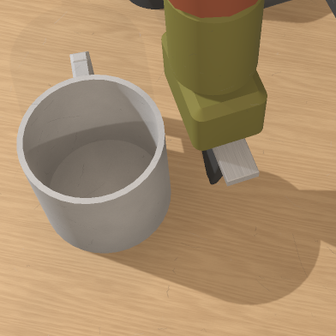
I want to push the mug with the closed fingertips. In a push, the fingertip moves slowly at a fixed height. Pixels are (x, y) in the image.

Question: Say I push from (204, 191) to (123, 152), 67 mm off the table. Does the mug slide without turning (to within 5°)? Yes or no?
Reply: Yes
